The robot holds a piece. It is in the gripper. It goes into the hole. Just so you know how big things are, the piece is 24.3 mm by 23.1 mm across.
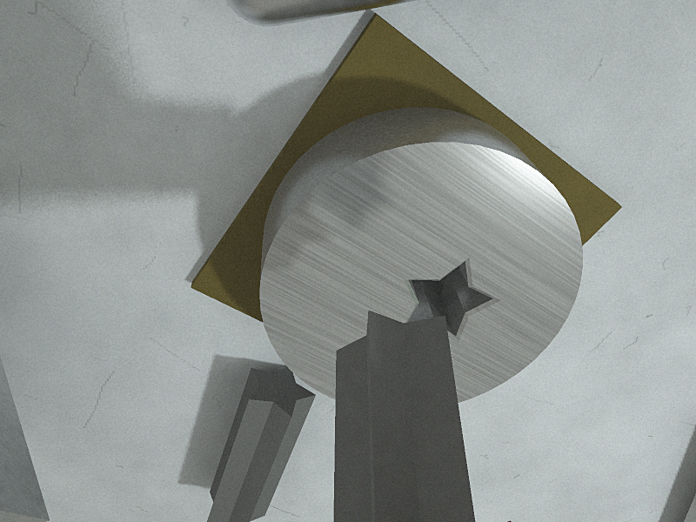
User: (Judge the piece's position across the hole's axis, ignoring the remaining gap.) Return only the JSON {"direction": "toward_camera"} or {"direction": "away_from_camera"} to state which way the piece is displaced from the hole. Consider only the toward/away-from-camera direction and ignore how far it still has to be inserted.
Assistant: {"direction": "toward_camera"}

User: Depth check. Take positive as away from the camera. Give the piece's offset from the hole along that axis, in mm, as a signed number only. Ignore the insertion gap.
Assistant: -23.4

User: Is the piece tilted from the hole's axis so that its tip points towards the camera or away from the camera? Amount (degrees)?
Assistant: 12° towards

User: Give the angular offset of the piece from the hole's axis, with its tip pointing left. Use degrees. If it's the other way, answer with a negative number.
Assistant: -10

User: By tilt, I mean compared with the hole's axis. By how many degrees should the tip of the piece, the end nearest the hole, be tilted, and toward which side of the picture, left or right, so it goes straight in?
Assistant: 10° to the left

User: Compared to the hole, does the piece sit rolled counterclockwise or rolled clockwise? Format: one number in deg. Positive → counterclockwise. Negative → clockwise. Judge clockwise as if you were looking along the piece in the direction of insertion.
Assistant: -24

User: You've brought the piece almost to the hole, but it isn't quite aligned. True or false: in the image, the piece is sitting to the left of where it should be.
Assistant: True

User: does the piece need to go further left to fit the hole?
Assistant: no

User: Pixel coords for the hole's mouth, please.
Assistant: (446, 303)

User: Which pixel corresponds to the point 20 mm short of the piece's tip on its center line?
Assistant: (403, 434)

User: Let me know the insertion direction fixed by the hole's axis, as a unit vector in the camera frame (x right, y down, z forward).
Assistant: [-0.09, -0.53, 0.84]

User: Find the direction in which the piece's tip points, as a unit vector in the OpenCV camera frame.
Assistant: [0.00, -0.73, 0.68]

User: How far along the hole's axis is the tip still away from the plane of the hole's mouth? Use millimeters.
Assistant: 36.3 mm

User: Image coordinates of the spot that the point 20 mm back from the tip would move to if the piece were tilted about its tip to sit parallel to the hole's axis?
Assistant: (415, 417)

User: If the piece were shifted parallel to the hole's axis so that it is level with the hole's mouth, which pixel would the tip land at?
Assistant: (373, 252)

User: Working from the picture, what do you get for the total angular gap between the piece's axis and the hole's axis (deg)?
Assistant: 16
